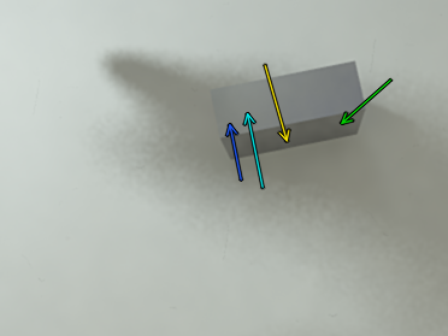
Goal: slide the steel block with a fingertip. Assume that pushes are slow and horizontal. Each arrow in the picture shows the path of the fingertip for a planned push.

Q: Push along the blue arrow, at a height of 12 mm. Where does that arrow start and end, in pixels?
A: From [241, 179] to [230, 125]

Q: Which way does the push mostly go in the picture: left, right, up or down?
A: up

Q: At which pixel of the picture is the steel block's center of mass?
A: [288, 113]

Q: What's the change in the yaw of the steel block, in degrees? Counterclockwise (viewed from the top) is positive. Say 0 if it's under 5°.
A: -26
